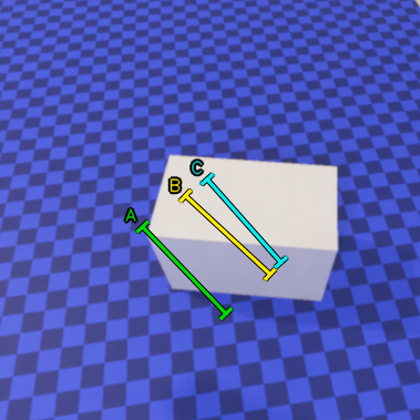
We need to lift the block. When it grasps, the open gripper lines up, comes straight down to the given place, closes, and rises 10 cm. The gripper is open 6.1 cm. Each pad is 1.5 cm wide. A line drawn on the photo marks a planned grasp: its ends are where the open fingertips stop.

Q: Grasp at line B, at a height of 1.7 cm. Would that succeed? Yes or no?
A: No
